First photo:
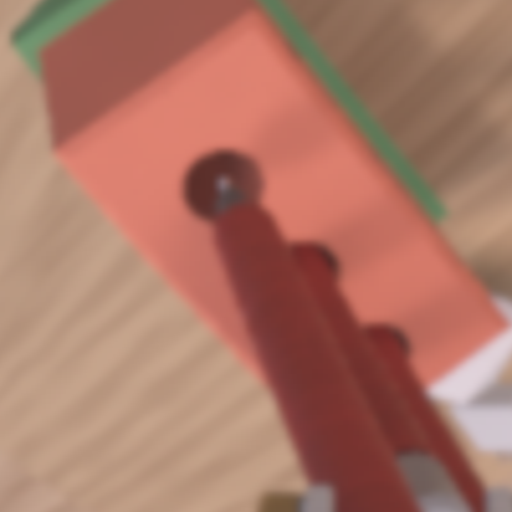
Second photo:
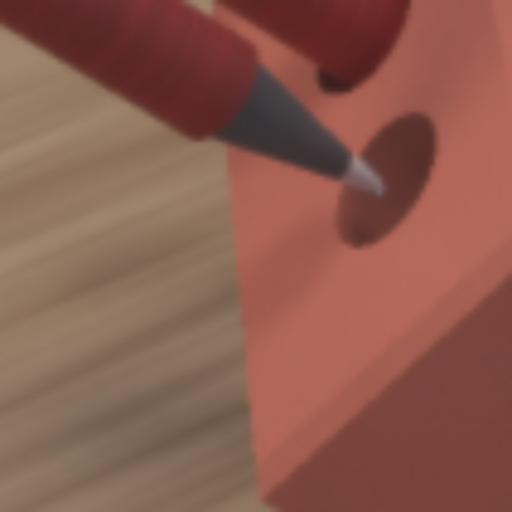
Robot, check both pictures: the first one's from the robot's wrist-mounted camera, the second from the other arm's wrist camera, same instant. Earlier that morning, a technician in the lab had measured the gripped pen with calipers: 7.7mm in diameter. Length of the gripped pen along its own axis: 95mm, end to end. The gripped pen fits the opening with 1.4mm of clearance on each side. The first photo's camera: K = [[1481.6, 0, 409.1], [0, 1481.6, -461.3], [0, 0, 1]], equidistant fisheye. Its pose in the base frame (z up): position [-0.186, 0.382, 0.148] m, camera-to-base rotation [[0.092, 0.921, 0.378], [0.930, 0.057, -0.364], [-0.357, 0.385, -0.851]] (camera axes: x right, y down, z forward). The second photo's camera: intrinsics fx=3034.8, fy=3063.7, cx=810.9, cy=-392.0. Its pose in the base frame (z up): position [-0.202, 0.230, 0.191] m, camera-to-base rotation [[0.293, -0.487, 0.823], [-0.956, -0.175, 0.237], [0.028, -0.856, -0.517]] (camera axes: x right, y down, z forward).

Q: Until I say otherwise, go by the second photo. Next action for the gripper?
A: It's lined up and straight, so slide it straight in.
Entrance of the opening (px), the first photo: [223, 187]
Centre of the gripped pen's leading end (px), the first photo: [223, 181]
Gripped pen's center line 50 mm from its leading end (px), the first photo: [312, 387]
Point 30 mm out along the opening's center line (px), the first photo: [271, 297]
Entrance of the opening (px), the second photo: [386, 179]
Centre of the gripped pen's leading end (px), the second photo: [380, 189]
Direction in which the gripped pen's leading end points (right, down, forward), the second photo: [0.66, 0.55, 0.51]
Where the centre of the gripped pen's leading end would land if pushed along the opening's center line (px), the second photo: [382, 190]
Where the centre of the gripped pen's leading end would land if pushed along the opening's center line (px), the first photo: [223, 180]
